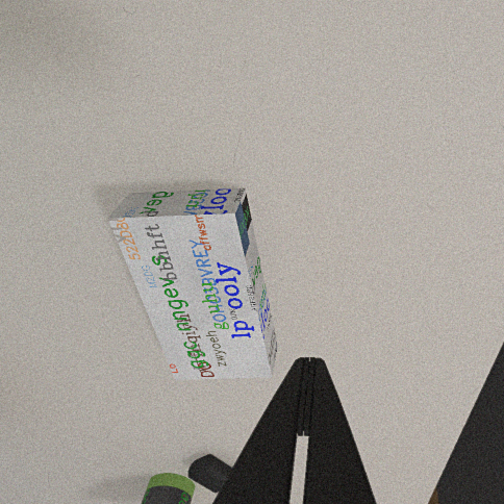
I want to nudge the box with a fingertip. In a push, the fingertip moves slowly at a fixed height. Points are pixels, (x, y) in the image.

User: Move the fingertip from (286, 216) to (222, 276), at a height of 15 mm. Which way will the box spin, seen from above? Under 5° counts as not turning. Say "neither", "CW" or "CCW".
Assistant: CCW
